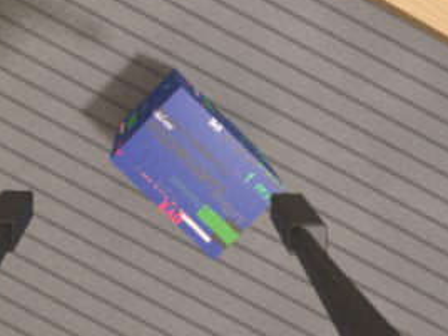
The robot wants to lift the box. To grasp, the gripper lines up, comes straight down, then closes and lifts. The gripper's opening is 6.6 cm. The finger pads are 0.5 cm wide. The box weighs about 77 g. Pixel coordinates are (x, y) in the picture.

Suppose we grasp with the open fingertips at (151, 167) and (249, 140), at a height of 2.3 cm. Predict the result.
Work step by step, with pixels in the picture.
Way in: a finger hits the box at (147, 190).
Answer: A finger hits the box on the way in.
